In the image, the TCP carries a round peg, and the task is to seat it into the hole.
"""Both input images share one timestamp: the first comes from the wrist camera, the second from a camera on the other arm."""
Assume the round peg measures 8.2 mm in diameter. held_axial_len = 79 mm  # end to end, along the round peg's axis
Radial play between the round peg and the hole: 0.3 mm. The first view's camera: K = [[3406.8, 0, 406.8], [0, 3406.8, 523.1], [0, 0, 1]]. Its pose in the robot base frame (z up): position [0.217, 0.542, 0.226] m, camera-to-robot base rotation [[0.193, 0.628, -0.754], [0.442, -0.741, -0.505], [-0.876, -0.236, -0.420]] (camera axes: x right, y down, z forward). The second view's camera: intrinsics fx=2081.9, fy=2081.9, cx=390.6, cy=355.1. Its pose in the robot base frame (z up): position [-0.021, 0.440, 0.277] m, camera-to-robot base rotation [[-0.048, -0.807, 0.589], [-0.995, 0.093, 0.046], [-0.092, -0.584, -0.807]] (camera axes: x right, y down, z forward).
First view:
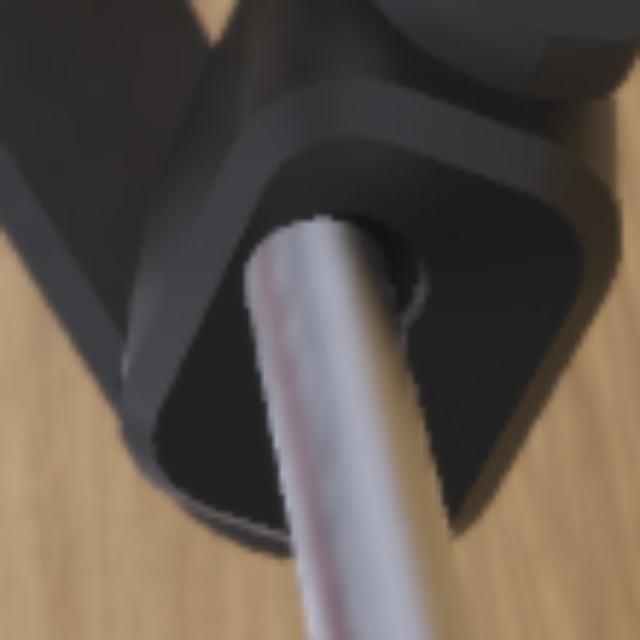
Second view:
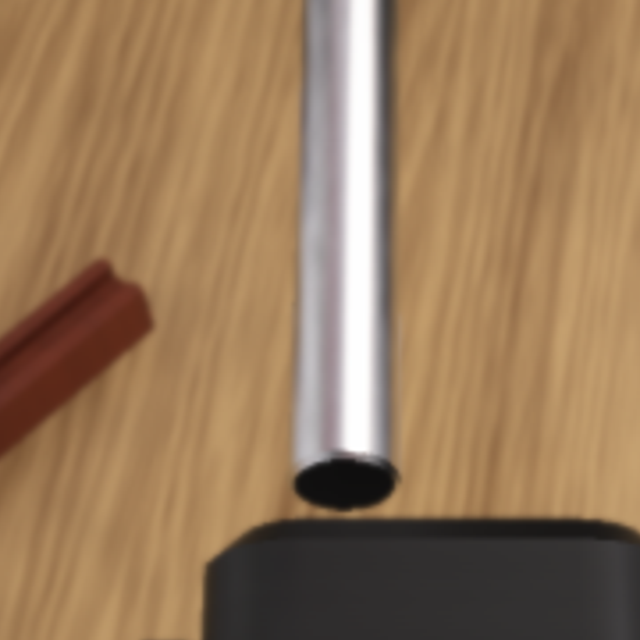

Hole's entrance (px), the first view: (343, 281)
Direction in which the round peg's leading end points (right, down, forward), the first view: [-0.15, -0.66, 0.74]
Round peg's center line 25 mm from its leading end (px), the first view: (376, 561)
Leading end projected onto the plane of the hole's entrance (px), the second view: (342, 536)

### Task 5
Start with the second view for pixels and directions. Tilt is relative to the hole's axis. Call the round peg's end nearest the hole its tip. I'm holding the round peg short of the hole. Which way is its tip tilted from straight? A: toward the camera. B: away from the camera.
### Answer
A

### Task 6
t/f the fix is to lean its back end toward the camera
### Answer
true
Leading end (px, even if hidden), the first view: (314, 272)

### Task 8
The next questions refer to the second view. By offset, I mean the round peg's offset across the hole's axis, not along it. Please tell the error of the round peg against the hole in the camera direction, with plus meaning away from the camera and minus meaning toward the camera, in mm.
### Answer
-3 mm

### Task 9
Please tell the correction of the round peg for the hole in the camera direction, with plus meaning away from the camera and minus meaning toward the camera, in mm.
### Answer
+3 mm
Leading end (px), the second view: (343, 485)
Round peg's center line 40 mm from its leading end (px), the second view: (350, 68)
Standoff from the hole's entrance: 4 mm

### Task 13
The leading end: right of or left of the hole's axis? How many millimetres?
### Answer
Left, 3 mm
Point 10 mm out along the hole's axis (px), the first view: (338, 381)
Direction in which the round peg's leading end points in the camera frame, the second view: [0.00, 0.82, -0.57]
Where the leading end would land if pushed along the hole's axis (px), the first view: (316, 234)
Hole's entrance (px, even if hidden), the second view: (378, 549)

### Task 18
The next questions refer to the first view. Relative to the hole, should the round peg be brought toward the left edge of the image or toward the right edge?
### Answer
It should be brought toward the right edge.

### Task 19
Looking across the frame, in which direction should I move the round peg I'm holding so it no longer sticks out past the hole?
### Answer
To the right.
